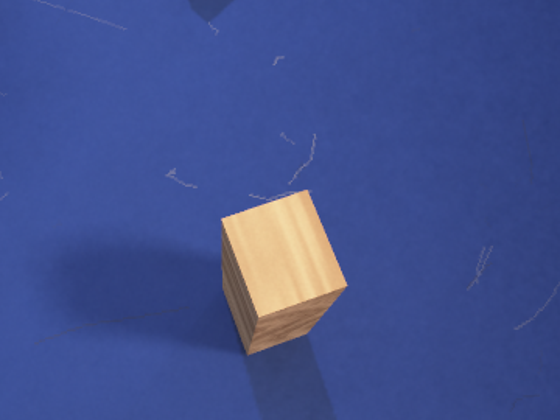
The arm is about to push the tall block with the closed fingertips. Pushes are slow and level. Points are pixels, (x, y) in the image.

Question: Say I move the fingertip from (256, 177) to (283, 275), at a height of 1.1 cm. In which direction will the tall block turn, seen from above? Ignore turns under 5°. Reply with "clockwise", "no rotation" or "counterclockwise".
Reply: clockwise
